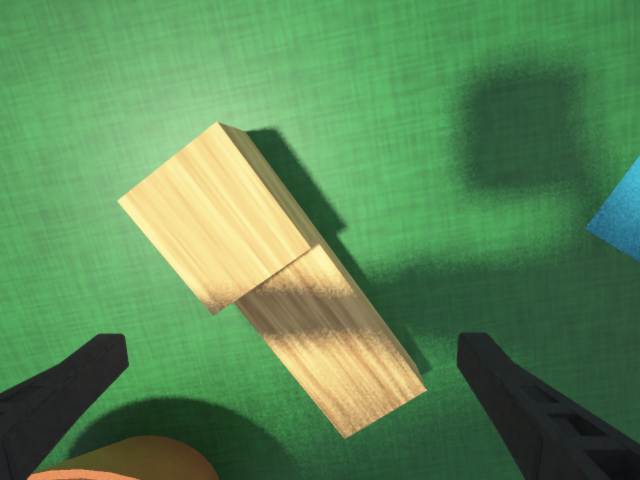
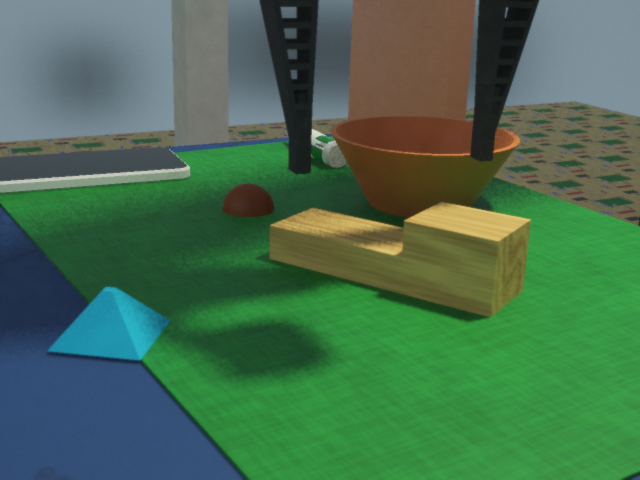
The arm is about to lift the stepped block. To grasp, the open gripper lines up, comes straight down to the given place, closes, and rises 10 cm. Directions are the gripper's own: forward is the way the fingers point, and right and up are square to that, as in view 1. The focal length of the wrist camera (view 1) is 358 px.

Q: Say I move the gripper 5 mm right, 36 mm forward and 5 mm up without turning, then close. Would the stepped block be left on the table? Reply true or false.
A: true

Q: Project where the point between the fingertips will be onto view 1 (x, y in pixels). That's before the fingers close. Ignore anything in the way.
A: (313, 285)

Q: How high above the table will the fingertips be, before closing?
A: 19 mm

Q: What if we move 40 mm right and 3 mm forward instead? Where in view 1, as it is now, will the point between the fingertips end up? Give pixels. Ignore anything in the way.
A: (440, 341)

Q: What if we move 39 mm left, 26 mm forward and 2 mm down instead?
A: (183, 314)
